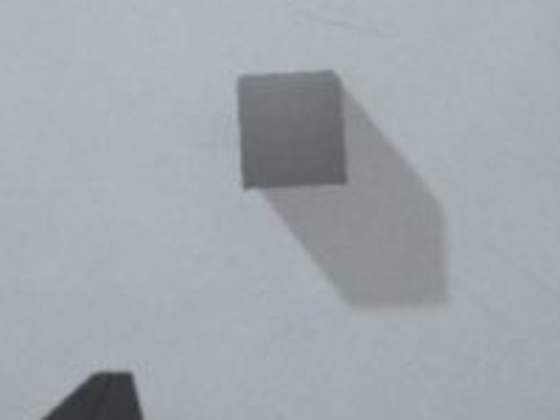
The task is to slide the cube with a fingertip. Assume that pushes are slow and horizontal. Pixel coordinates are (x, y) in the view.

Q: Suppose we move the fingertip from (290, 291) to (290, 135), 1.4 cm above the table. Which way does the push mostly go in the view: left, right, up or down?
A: up

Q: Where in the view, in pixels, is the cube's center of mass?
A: (289, 126)

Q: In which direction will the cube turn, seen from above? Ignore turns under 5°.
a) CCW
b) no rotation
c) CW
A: b
